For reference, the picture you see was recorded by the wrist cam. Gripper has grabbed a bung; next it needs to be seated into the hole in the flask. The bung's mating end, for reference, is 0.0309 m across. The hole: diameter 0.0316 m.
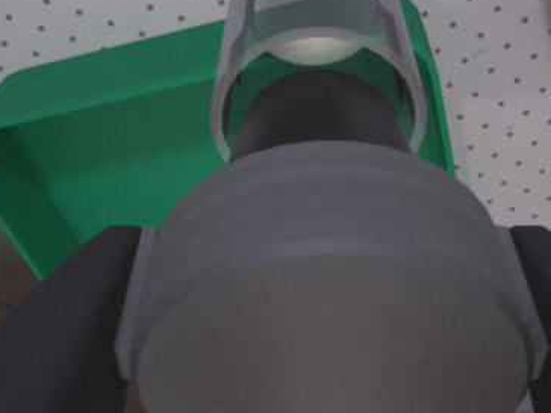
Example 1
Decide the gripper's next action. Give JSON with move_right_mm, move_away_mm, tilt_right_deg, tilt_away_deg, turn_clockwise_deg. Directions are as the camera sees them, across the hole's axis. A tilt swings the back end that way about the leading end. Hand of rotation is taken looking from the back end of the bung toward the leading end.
{"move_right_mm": -0.1, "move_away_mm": -0.1, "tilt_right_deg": 0, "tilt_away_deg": 0, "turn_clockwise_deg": 0}
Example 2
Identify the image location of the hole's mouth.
(318, 123)
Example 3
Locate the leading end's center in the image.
(319, 136)
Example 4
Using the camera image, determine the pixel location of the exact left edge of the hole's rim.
(222, 128)
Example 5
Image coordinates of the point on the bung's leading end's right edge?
(398, 133)
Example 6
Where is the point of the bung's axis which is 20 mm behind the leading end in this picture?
(323, 222)
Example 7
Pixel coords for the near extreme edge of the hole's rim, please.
(314, 38)
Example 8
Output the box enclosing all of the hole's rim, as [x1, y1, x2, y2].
[221, 38, 415, 196]
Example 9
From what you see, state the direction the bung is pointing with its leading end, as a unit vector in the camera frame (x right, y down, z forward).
[0.00, -0.60, 0.80]
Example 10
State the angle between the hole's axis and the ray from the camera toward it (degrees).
35
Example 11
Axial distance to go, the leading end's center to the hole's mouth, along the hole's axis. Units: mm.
3.3 mm
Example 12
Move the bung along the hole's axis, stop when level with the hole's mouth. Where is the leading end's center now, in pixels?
(319, 124)
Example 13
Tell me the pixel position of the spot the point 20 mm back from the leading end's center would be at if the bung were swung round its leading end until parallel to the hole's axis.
(323, 223)
